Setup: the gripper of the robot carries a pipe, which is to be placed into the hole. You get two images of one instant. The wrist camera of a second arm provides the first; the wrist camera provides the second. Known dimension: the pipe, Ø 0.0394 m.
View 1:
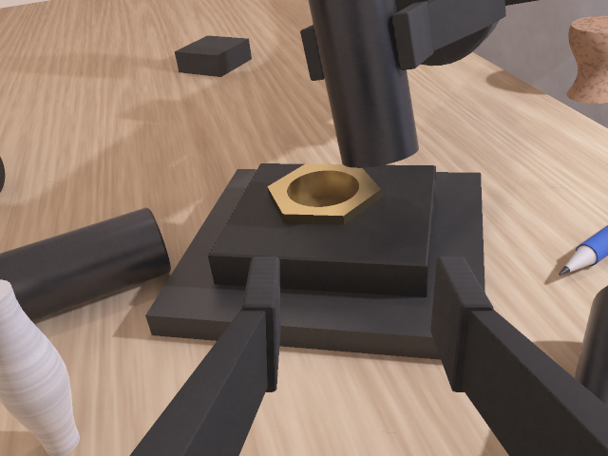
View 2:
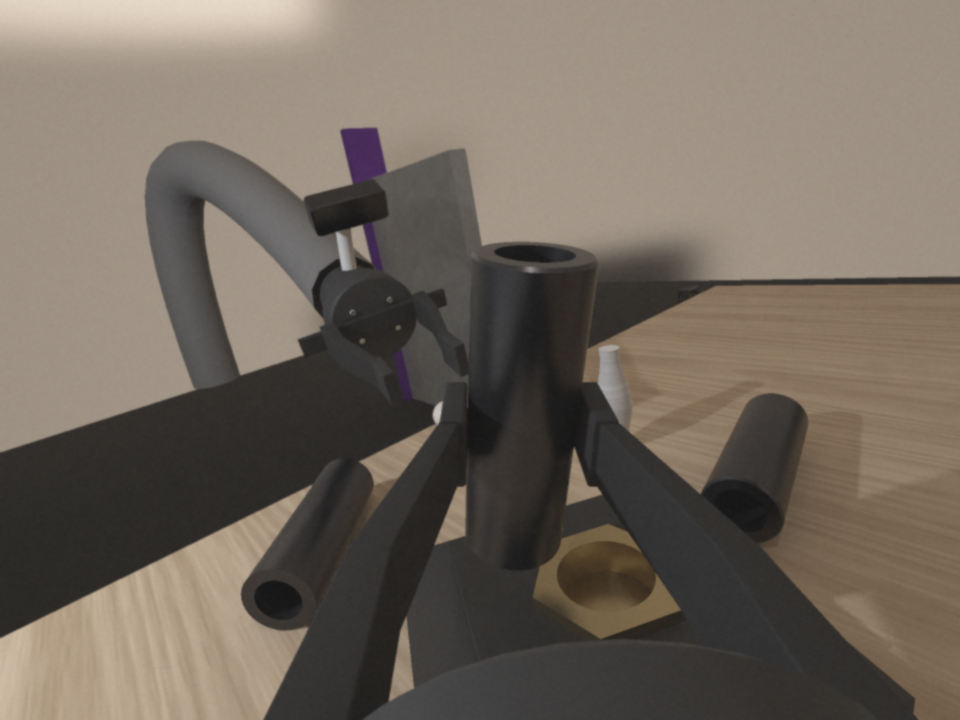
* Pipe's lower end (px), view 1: (380,154)
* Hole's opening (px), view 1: (323,187)
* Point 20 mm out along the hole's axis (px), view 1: (319,155)
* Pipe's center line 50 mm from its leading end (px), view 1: (361,54)
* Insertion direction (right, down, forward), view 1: [0.10, 0.83, 0.55]
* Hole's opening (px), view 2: (604,573)
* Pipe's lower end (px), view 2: (512,531)
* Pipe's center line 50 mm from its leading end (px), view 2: (521,427)
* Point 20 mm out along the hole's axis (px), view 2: (600,532)
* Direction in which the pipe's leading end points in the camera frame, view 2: [-0.03, 0.91, 0.42]
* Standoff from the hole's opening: 25.7 mm
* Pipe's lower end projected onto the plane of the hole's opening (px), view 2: (522,582)
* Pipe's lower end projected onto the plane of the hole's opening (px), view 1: (381,198)

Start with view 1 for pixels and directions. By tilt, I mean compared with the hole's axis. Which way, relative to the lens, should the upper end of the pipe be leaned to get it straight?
Toward the lens

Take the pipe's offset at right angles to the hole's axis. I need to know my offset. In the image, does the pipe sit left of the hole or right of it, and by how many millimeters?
Right of it, 31.2 mm

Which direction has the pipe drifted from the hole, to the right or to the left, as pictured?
It has drifted to the right.

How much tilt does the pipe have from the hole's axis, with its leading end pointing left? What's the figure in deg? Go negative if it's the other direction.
-7

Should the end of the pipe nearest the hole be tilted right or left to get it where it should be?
left

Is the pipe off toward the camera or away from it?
toward

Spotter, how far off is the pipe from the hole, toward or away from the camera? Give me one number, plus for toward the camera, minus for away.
+15.6 mm

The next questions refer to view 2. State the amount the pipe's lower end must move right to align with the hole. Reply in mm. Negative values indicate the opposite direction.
+34.8

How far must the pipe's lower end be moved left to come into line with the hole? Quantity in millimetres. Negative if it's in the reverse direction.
-34.8
